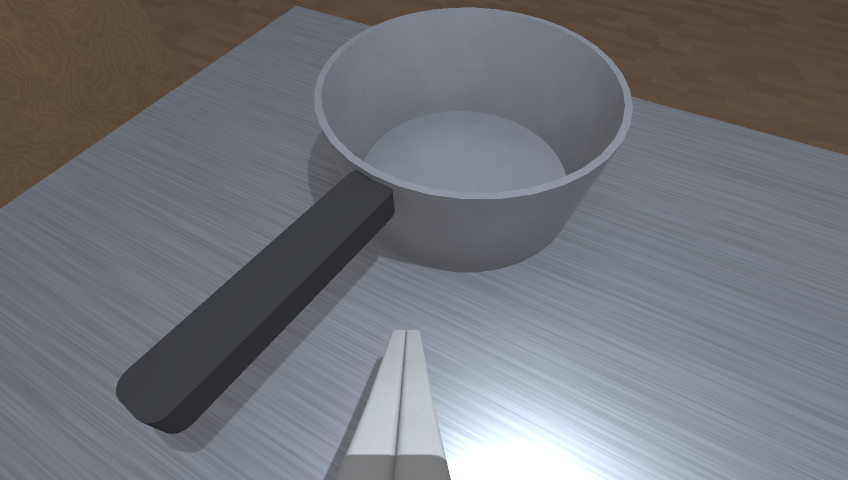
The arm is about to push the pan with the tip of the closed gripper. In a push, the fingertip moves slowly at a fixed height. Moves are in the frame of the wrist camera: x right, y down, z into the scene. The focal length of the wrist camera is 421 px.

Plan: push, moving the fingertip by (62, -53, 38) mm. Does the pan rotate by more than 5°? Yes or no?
Yes

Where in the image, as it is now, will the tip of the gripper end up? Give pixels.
(540, 205)

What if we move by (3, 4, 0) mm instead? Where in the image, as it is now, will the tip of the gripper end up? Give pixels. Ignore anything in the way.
(413, 347)

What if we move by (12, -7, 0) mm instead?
(436, 317)

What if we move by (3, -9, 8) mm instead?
(414, 308)

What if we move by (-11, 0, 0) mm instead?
(377, 335)

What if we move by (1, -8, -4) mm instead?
(408, 316)

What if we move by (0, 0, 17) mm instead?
(407, 326)

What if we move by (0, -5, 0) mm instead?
(406, 323)
